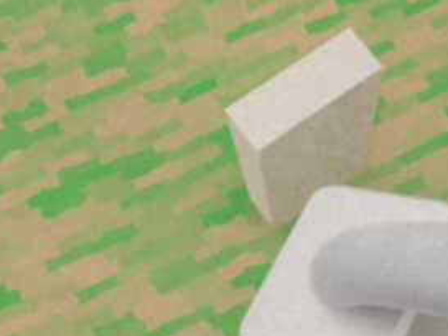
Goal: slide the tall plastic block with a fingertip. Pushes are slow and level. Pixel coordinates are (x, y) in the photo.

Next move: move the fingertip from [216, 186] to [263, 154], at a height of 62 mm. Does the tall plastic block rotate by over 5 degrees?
No
